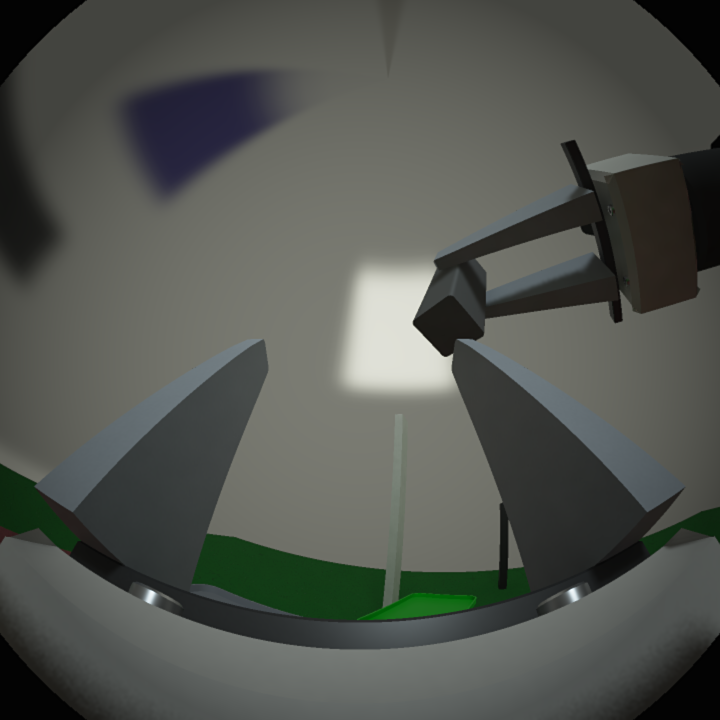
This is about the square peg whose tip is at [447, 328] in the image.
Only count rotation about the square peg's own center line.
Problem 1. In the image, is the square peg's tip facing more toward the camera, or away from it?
Toward

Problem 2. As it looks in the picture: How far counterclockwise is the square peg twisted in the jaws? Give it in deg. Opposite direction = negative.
16
